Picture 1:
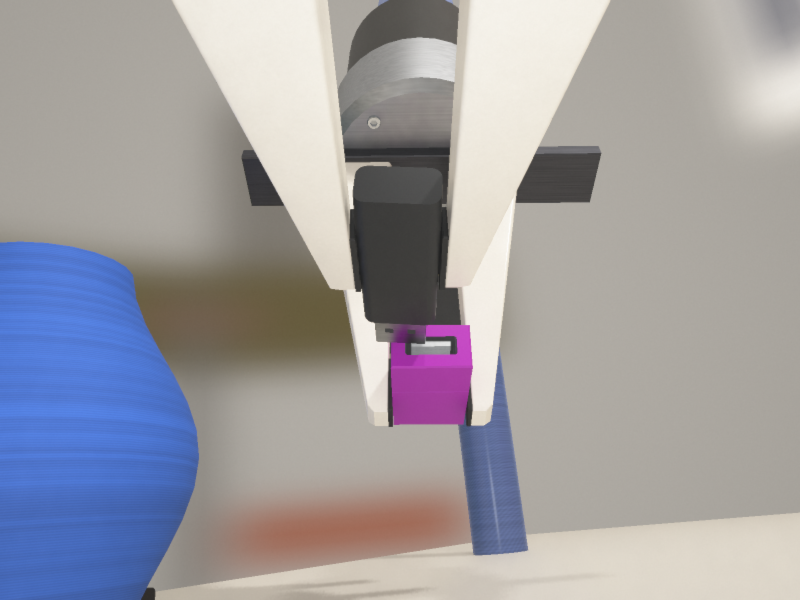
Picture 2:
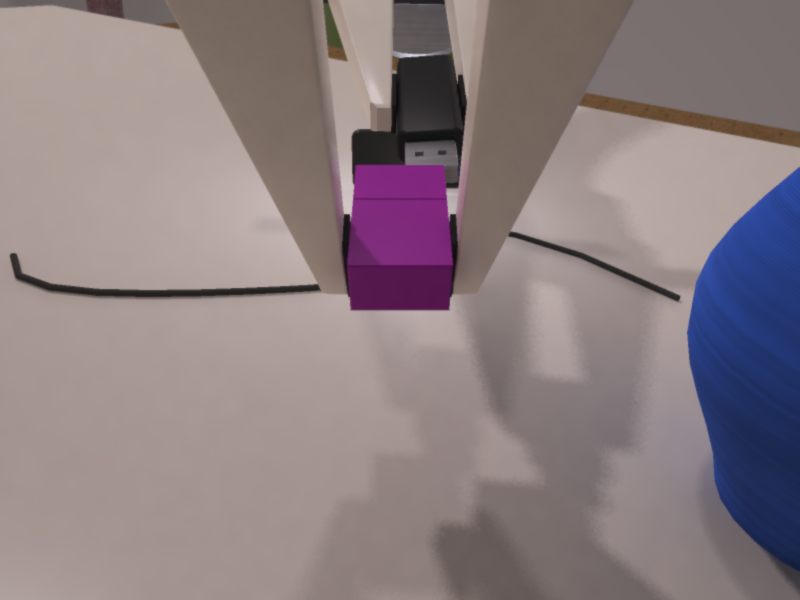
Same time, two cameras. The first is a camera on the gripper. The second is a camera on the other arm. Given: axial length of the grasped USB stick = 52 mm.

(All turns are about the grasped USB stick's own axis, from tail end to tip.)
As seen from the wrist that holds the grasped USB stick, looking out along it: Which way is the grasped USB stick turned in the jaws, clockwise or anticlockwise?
clockwise

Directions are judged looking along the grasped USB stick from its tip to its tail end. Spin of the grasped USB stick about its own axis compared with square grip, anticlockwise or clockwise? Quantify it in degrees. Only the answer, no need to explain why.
5° anticlockwise
